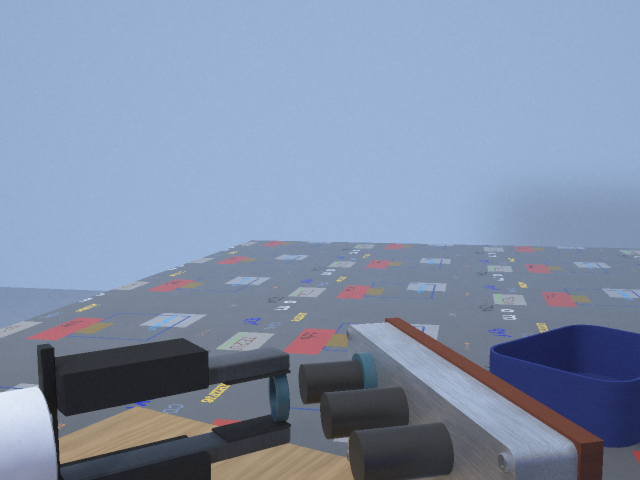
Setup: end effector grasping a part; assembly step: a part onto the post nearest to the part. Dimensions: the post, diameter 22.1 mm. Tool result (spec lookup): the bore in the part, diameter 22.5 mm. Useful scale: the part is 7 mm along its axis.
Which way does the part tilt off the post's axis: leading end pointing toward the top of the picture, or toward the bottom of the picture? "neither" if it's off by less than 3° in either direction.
neither
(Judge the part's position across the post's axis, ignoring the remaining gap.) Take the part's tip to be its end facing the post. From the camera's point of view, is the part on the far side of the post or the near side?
The far side
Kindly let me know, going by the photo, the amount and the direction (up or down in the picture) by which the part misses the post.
Down, 4.5 mm
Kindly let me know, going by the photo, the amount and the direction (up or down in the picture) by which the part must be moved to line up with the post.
Up, 4.5 mm
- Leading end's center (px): (284, 393)
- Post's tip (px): (302, 384)
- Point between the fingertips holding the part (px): (282, 393)
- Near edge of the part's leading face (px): (289, 393)
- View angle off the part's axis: 80°
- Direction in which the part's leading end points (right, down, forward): [0.97, -0.04, 0.25]
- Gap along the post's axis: 7.9 mm
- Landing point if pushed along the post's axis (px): (298, 392)
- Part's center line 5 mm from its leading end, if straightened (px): (276, 394)
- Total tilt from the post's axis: 1°
